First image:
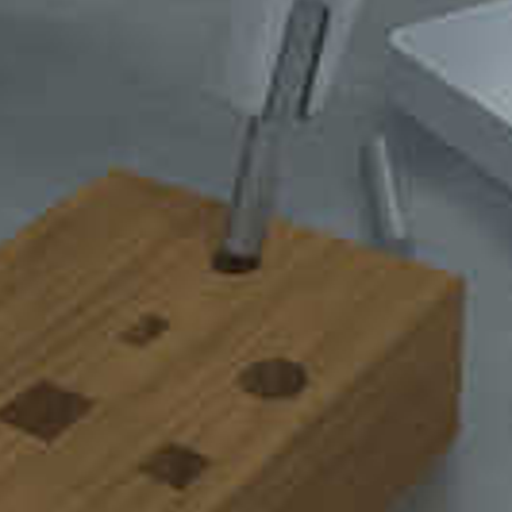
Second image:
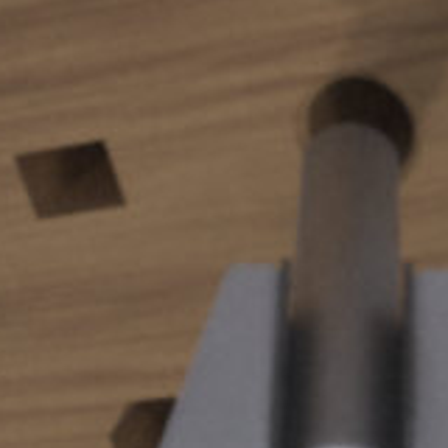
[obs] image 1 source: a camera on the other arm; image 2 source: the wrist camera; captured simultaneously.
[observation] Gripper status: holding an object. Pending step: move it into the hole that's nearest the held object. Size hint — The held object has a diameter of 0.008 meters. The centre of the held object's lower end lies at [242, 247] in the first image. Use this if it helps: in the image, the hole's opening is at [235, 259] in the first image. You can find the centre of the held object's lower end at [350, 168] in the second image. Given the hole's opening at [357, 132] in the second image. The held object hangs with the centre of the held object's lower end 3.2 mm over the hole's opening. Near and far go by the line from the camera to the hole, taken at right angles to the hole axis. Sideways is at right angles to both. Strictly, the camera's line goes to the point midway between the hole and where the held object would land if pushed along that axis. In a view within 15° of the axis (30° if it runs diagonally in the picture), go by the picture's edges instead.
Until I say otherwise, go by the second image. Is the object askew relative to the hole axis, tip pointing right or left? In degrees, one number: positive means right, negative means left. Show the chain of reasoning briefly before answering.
Tip at [350, 168]
30 mm back along its center line: [344, 356]
If it were straight, that would be at [215, 337]
The difference has a component of 112.0 px right
At about 14.05 px/mm, that's 112.0 / 14.05 = 8.0 mm
Its back end leans asin(8.0 / 30) = 15° that way, so its tip points left
Answer: -15
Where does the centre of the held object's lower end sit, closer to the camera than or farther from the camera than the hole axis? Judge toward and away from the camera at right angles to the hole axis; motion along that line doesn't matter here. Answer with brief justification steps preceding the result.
The second image: tip at [350, 168], hole at [357, 132]
The first image: tip at [242, 247], hole at [235, 259]
Let g be the gap along the axis, d the offset away from the second image's camera, and s the offset to the right in the second image
s ≈ 1.4 mm
In the second image it looks 2.6 mm out along the axis: 0.5 g + 0.86 d - 0.01 s = 2.6
In the first image it looks 2.1 mm out along the axis: 0.85 g - 0.53 d + 0.01 s = 2.1
Solving: g = 3.2 mm, d = 1.2 mm
Answer: farther
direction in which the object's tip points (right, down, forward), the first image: [-0.19, 0.87, 0.45]
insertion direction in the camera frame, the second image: [0.33, -0.48, 0.82]
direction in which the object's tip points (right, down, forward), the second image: [0.02, -0.52, 0.85]
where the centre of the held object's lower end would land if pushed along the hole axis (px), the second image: [362, 152]
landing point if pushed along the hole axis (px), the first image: [242, 261]
